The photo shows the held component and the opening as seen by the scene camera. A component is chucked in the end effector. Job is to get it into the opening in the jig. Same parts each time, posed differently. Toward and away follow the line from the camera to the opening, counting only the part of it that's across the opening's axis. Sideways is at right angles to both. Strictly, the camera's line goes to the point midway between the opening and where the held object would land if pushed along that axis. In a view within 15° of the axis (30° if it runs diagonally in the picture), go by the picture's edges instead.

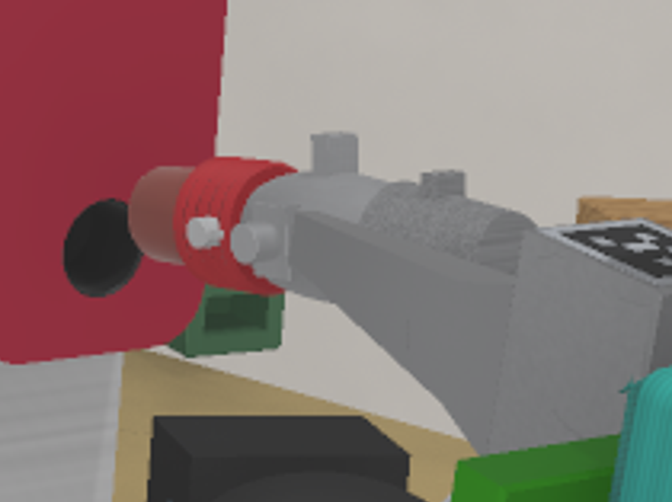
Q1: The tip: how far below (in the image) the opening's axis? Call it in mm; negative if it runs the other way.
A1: -8.3

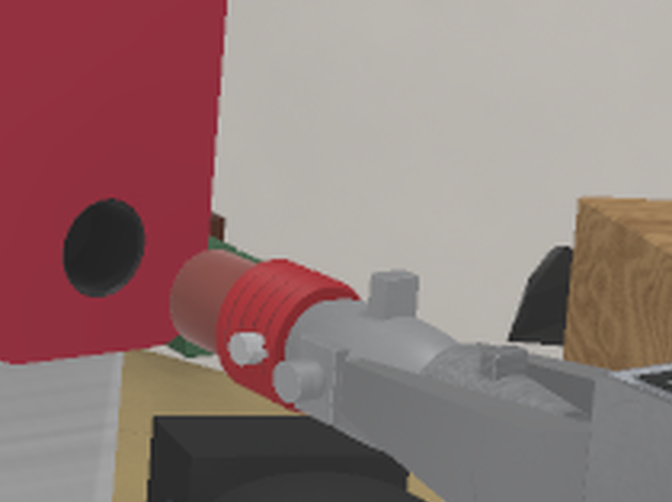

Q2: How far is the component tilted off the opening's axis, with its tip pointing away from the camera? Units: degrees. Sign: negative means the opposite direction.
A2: 0

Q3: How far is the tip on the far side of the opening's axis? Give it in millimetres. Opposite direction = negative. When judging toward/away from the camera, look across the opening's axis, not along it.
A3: 0.0

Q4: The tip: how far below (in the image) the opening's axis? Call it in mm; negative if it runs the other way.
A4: 0.0

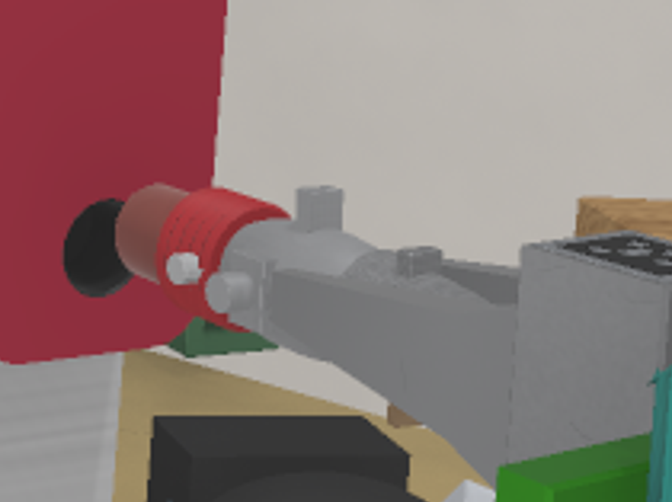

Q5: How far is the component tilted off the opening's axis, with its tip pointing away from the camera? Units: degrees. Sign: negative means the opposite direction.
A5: 2

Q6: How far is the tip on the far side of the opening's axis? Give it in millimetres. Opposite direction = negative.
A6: -2.5

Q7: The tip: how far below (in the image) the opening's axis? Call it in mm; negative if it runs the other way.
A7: -5.4

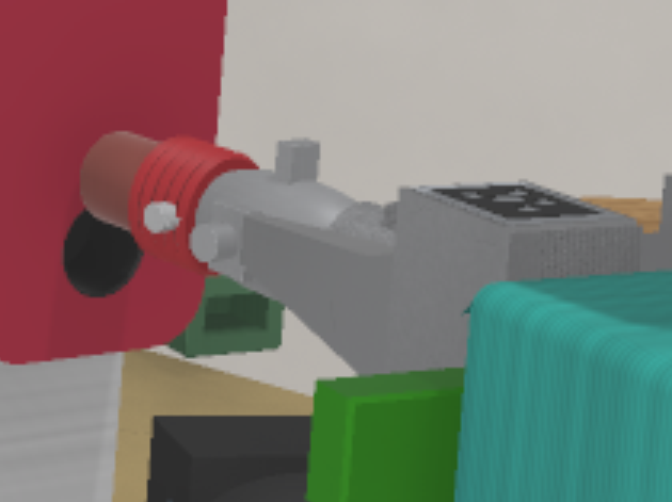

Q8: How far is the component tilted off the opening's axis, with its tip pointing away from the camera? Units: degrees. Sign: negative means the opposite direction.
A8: -7

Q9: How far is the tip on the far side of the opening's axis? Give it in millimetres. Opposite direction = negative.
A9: -4.8

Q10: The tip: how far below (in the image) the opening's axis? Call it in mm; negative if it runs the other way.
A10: -10.6

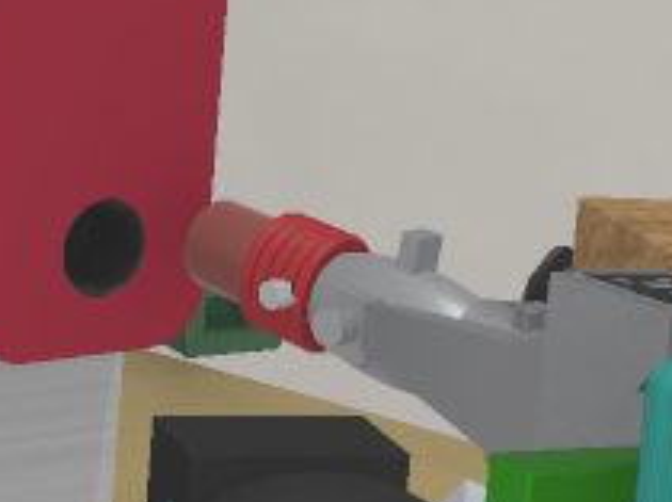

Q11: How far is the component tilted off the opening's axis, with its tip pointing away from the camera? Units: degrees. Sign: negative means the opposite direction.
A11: -11

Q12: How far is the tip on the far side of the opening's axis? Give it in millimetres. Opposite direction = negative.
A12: 14.2

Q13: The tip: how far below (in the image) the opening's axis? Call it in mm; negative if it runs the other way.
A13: -7.6

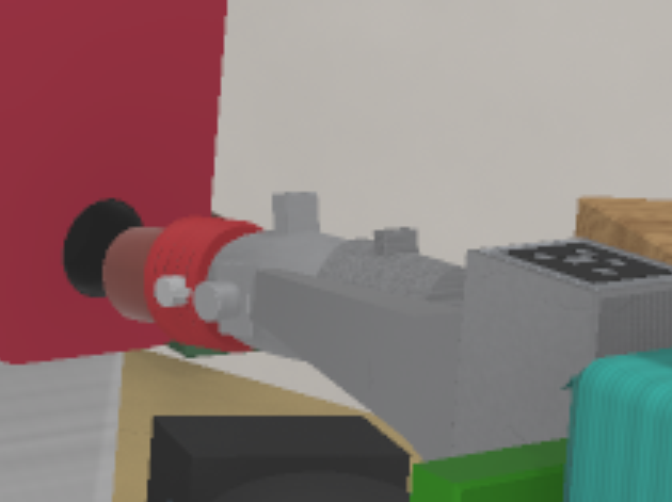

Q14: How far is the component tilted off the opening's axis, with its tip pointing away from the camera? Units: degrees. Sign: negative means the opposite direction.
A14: 5

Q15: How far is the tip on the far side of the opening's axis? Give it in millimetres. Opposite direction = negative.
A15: 1.5

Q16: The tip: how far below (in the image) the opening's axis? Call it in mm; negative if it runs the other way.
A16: 1.2

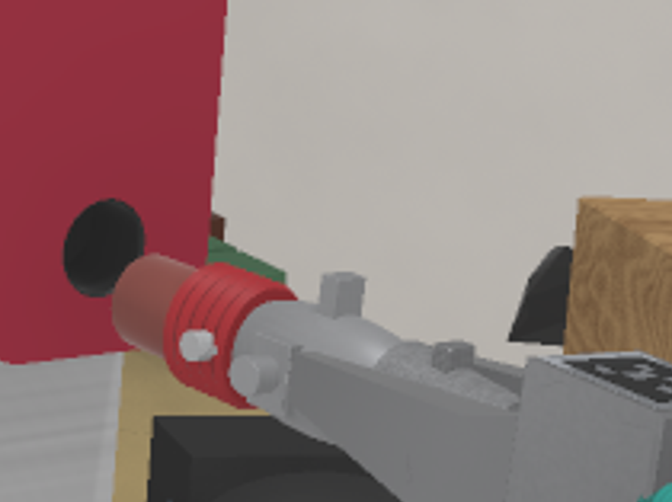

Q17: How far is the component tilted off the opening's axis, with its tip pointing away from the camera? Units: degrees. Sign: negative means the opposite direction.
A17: -6

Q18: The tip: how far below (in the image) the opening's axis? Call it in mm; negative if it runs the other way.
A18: 4.2

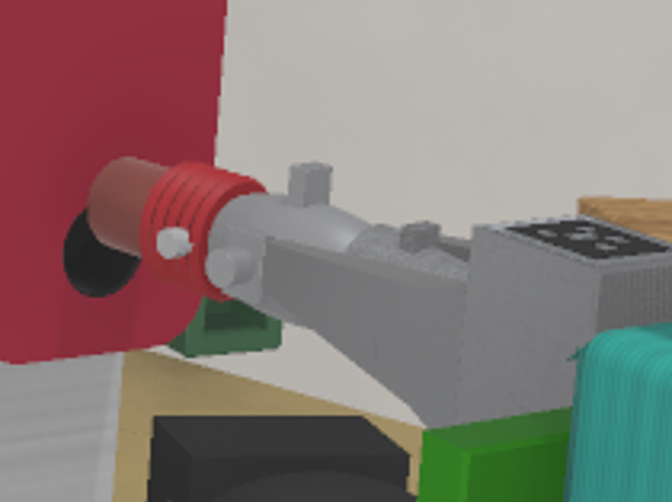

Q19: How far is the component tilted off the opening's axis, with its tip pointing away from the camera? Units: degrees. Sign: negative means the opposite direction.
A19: -8

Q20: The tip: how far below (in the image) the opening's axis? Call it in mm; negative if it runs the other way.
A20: -7.4
